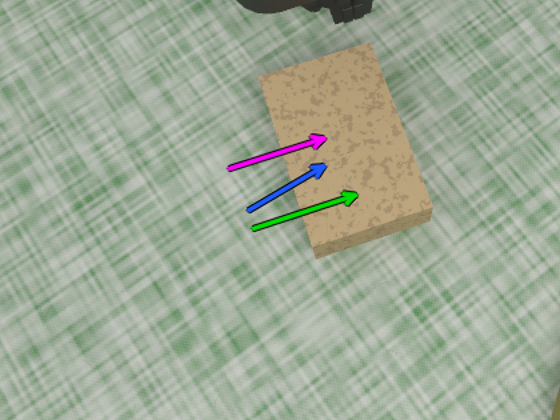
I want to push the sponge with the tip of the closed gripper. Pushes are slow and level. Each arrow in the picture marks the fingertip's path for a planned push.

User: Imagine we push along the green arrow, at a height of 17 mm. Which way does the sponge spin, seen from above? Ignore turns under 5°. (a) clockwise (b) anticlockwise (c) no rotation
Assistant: b
